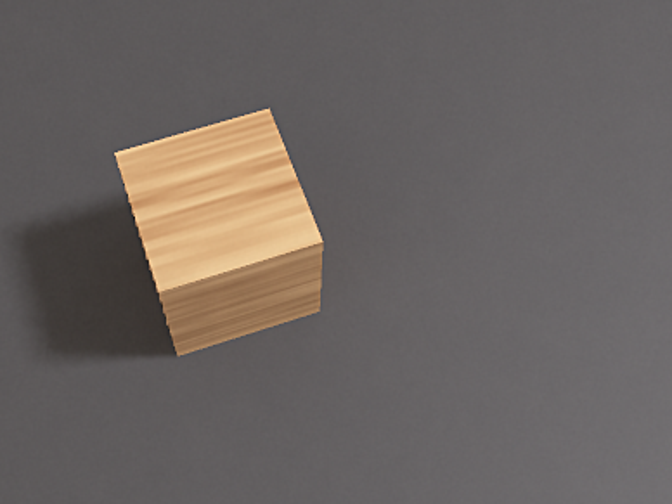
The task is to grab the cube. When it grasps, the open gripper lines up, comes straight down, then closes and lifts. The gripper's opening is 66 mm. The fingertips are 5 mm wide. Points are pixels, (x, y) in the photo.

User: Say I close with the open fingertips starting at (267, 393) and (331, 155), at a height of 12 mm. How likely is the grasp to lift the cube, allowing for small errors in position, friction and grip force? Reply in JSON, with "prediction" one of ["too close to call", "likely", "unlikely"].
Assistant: {"prediction": "unlikely"}
